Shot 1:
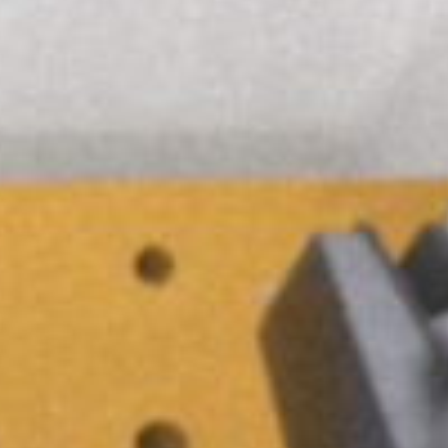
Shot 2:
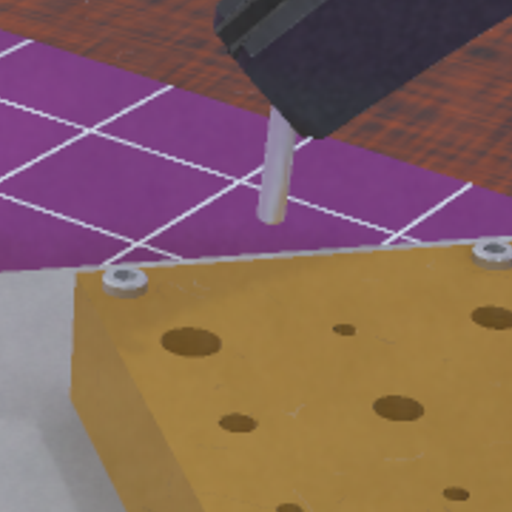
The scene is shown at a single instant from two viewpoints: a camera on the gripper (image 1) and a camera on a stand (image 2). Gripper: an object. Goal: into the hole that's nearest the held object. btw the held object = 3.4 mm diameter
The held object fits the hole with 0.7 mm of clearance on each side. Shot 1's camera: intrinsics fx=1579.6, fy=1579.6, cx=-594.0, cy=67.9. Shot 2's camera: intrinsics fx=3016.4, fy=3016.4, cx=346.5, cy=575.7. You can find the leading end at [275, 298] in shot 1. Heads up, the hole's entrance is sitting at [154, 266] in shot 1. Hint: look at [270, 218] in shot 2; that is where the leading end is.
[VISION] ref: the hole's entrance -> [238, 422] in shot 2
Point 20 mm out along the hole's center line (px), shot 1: [242, 276]
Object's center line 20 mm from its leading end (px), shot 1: [370, 317]
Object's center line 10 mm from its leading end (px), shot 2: [280, 147]
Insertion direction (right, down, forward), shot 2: [-0.09, 0.84, 0.54]
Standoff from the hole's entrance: 29.3 mm
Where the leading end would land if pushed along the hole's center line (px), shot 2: [253, 428]
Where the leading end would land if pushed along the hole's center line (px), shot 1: [140, 279]
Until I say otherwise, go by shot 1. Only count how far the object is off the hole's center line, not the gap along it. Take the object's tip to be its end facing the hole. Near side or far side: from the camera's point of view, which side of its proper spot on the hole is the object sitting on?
Near side
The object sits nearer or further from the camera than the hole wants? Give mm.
Nearer, 1.4 mm.
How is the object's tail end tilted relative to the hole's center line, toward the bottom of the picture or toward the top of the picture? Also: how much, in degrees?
Down, 1°
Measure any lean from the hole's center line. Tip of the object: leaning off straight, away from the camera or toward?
Away
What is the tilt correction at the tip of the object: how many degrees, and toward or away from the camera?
7° toward the camera
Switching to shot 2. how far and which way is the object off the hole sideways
2.0 mm right
